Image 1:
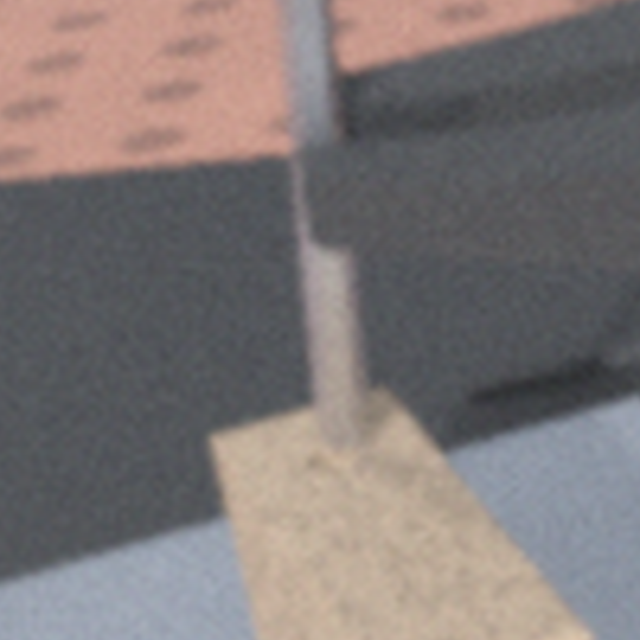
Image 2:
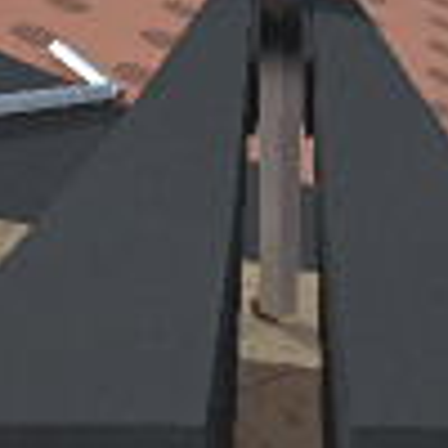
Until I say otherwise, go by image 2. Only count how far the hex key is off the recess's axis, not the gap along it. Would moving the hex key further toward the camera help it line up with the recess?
No
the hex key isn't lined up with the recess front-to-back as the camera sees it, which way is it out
forward, toward the camera
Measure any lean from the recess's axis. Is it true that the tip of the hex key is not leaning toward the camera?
Yes
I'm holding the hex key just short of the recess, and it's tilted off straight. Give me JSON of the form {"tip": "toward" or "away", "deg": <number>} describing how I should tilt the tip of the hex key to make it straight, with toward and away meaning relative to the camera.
{"tip": "toward", "deg": 10}
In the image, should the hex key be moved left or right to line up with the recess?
Left
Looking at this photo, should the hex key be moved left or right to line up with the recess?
It should be moved left.
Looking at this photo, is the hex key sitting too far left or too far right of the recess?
It's sitting too far right.
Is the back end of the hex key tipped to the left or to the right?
left
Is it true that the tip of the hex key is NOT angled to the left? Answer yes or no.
yes
